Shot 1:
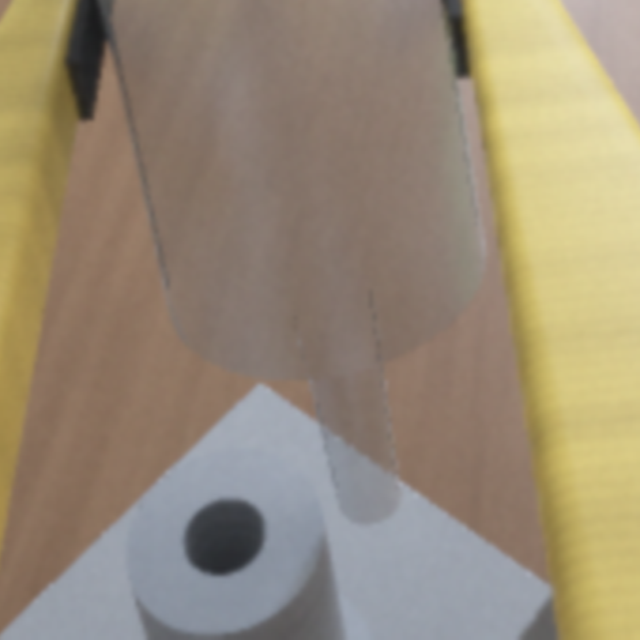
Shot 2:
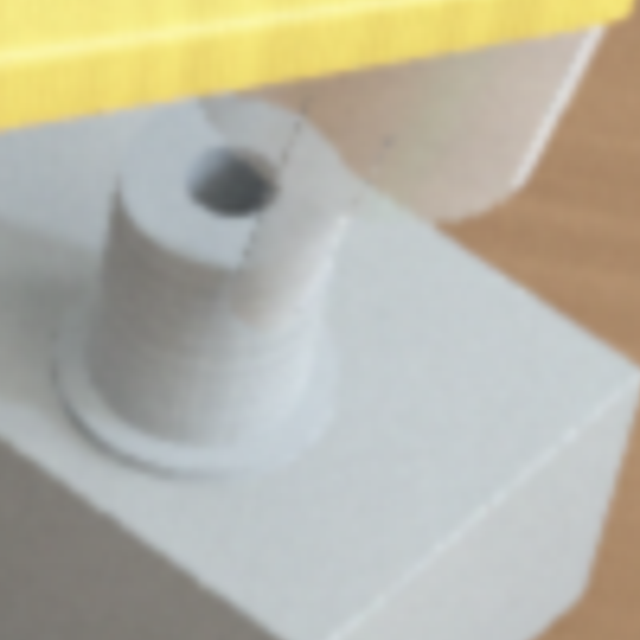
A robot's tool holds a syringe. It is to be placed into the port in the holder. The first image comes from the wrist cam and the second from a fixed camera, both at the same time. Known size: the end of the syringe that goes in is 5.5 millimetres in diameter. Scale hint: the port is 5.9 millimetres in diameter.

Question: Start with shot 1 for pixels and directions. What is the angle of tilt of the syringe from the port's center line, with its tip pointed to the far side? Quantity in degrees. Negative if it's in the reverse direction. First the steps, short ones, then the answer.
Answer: If it were straight, the syringe would be seen about 37° from end-on
It's seen about 48° from end-on
Its upper end leans 48 - 37 = 11° to the far side, so its tip points to the near side
=> -11
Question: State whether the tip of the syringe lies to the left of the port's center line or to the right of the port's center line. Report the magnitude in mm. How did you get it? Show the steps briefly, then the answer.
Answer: Tip at x=369, y=500, port at x=224, y=535
Gap along the axis ≈ 0.5 mm
Pushed straight in, it lands at x=370, y=505
Its miss has a component of 149.6 px right
Scale that way ≈ 14.43 px/mm
Offset = 149.6 / 14.43 = 10.4 mm
=> Right, 10.4 mm
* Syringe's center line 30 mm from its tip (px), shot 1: x=298, y=120
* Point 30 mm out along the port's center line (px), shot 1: x=145, y=210
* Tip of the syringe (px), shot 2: x=262, y=304
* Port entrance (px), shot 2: x=232, y=181
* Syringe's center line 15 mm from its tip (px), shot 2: x=343, y=132
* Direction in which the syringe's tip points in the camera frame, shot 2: [-0.15, 0.54, 0.83]
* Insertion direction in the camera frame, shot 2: [0.03, 0.53, 0.85]
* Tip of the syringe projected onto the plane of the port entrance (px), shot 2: x=261, y=310
